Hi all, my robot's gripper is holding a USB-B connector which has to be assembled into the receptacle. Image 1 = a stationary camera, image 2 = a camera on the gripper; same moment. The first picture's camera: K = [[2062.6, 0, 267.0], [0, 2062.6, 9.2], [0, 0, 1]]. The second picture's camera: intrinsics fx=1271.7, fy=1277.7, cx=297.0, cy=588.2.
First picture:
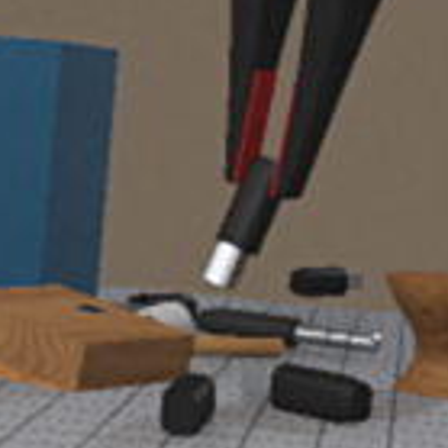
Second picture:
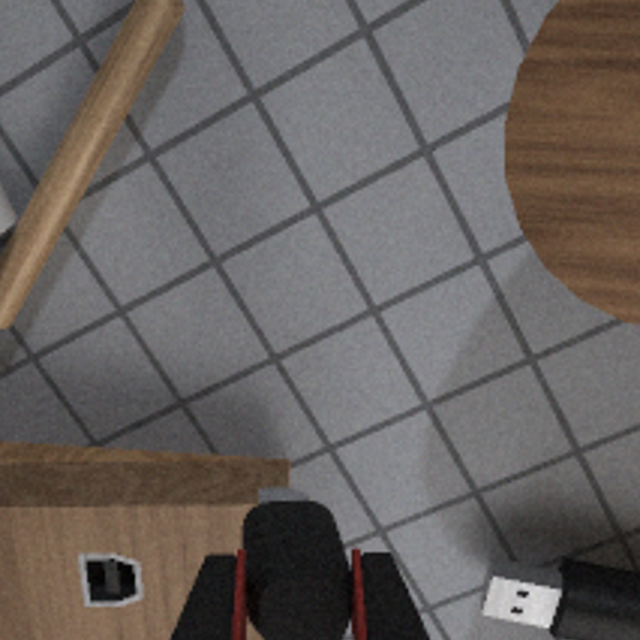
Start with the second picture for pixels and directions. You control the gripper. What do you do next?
Swing the USB-B connector's tail end 16 degrees away from the camera, pivoting on its leading end. Move the USB-B connector 25 mm left and 26 mm away from the camera. Then slide it straight in.
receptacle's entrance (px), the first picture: (90,309)
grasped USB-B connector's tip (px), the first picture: (219,285)
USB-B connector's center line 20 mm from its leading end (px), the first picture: (246,223)
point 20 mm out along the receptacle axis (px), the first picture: (104,243)
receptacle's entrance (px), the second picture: (111,580)
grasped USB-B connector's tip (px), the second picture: (284,513)
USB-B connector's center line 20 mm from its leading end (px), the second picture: (292,557)
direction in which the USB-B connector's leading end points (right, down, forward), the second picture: [-0.07, -0.34, 0.94]
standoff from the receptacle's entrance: 14 mm
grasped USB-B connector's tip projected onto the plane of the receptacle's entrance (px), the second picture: (284,463)
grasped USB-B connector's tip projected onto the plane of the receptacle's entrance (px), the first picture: (209,332)
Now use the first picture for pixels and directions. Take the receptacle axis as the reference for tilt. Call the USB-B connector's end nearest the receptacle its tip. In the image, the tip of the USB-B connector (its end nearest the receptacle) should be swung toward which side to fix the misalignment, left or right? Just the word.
right
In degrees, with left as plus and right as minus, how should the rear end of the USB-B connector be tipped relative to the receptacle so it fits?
+12°
